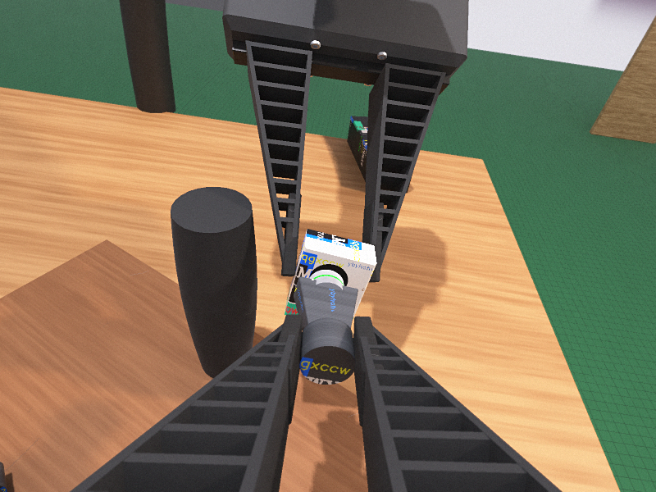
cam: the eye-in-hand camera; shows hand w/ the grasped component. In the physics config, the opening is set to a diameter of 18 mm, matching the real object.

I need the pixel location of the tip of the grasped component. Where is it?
x=325, y=283
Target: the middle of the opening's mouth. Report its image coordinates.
x=328, y=280
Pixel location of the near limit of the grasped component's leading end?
x=326, y=269
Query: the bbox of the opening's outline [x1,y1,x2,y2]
[309, 264, 348, 295]
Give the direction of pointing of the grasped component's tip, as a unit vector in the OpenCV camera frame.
[-0.02, -0.53, 0.85]
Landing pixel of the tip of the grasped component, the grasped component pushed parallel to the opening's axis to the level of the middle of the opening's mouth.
x=326, y=271
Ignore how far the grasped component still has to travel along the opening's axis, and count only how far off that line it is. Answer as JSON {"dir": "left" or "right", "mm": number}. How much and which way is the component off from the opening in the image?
{"dir": "left", "mm": 1.4}
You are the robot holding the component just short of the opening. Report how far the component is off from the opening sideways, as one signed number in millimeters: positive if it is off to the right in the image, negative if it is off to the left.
-1.4 mm
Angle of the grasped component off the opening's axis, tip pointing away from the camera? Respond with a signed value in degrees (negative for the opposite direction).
0.1
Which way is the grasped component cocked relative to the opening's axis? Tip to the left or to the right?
left
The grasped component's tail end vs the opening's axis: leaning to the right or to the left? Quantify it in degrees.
2.3 degrees right
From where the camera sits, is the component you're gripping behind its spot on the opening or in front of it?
In front
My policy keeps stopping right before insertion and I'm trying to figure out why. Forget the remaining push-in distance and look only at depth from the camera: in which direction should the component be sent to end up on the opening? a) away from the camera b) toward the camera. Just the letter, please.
a
